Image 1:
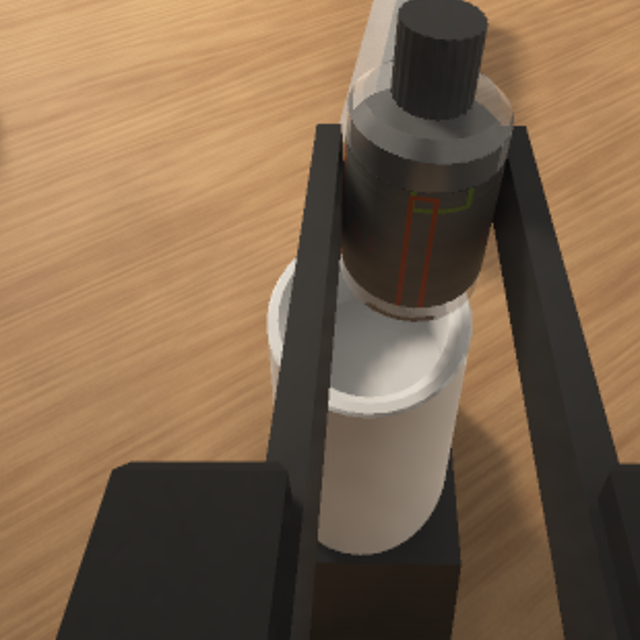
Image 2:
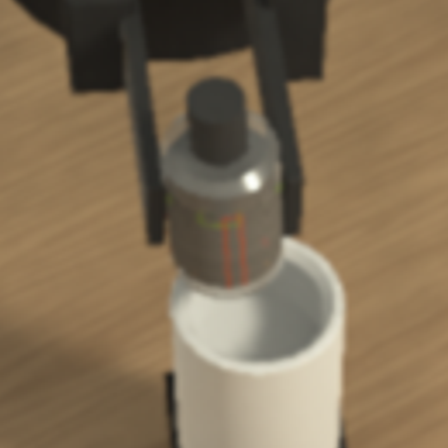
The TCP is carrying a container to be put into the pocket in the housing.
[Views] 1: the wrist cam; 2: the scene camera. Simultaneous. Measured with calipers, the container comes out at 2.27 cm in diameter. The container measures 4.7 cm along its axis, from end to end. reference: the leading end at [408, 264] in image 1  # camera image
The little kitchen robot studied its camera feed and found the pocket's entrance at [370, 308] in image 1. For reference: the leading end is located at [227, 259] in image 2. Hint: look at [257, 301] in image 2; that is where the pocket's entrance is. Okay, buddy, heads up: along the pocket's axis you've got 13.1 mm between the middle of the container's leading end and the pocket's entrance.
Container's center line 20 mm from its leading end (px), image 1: [421, 174]
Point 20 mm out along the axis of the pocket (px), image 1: [374, 229]
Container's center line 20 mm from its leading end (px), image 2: [222, 194]
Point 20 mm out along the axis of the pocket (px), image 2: [256, 239]
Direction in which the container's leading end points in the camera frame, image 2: [-0.03, 0.44, 0.90]
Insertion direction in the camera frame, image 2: [-0.06, 0.45, 0.89]
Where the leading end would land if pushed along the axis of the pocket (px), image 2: [228, 299]
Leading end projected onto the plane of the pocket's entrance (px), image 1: [404, 315]

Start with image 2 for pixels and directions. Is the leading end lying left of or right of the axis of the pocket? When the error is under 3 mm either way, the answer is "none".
Left

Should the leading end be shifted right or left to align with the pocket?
Right

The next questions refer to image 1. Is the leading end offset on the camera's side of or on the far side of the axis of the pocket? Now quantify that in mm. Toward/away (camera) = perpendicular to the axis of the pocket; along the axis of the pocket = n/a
1 mm to the camera's side

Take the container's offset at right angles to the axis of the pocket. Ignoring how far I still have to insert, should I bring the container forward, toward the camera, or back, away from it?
I should bring it back.

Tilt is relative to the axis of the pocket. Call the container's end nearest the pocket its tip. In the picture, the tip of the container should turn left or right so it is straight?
right

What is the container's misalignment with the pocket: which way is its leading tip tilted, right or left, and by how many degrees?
Left, 1.7 degrees
